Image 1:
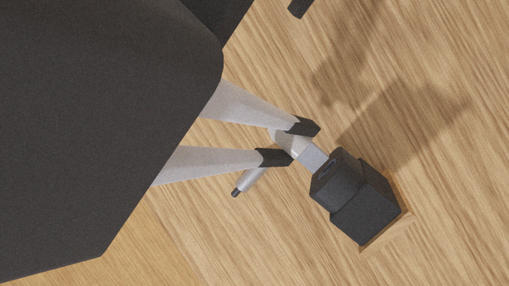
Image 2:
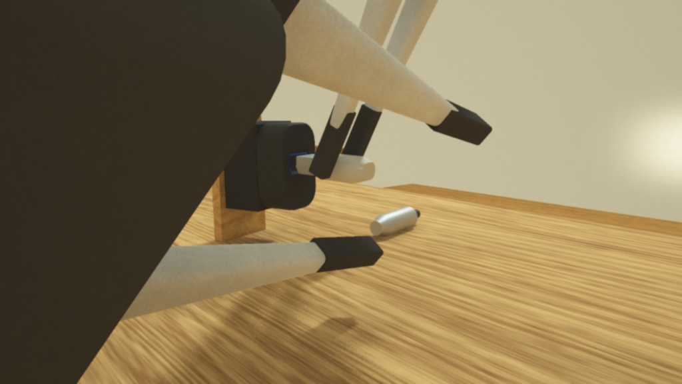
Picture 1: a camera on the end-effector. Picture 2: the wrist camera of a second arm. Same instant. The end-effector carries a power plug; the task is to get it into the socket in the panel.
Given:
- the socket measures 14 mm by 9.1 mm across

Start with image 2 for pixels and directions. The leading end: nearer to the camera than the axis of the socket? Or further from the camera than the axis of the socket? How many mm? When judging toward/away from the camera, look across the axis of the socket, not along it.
0.0 mm
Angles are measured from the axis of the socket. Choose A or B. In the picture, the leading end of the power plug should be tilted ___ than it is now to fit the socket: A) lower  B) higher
A
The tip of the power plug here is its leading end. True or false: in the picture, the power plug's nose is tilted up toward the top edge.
True
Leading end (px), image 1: x=321, y=164
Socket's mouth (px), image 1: x=326, y=168
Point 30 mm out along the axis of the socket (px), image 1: x=288, y=137
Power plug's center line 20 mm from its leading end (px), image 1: x=296, y=142
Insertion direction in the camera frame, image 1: [0.78, 0.63, -0.02]
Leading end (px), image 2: x=304, y=163
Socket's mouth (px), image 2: x=297, y=163
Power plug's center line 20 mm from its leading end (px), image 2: x=336, y=167
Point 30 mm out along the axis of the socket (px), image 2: x=347, y=166
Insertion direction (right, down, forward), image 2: [-0.84, -0.07, 0.53]
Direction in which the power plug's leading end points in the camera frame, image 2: [-0.83, -0.12, 0.54]
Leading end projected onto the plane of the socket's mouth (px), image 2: x=297, y=163
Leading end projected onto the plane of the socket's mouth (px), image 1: x=326, y=168
